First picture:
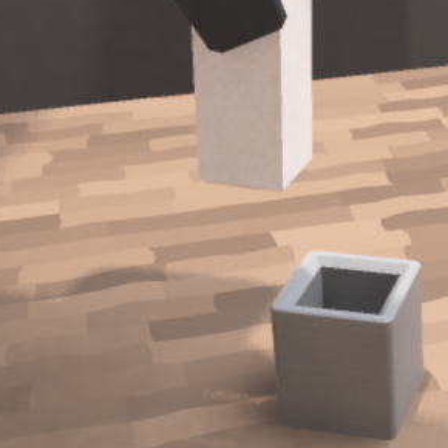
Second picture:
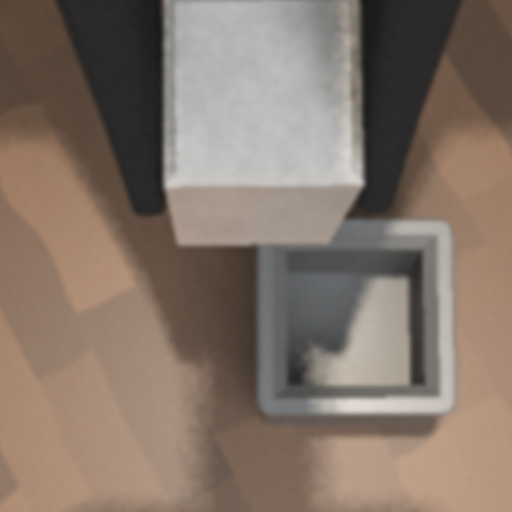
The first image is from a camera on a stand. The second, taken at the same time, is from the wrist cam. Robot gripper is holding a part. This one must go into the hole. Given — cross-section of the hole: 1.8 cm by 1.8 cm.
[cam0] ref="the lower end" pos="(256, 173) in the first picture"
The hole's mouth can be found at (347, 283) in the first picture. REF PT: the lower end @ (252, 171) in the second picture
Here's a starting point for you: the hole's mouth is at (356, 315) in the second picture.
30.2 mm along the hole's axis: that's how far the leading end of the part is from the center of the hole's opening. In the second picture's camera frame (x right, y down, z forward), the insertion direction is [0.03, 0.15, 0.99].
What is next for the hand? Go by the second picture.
Swing the part's tail end 3 deg toward the top of the picture, pivoting on its lower end. Move the part 13 mm right and 13 mm toward the bottom of the picture. Then guide it straight in.
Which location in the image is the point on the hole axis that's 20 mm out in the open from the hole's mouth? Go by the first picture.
(342, 197)
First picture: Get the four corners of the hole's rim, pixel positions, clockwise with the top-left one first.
(320, 259), (400, 267), (376, 310), (292, 300)
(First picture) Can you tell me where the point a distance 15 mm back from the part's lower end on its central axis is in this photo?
(255, 99)
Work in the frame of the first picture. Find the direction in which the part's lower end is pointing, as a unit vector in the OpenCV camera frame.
[-0.03, 0.92, 0.38]
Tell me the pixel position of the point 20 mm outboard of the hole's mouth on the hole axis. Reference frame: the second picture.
(366, 294)
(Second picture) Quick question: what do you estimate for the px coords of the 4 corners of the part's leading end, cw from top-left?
(186, 107), (316, 106), (318, 236), (186, 237)
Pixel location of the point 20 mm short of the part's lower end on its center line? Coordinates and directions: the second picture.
(256, 136)
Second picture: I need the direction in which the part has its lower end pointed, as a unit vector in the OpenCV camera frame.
[-0.01, 0.11, 0.99]
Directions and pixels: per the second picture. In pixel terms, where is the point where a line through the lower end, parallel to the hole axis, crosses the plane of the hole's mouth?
(254, 221)
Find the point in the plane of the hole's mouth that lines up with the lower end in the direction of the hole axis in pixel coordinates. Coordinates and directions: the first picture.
(268, 309)
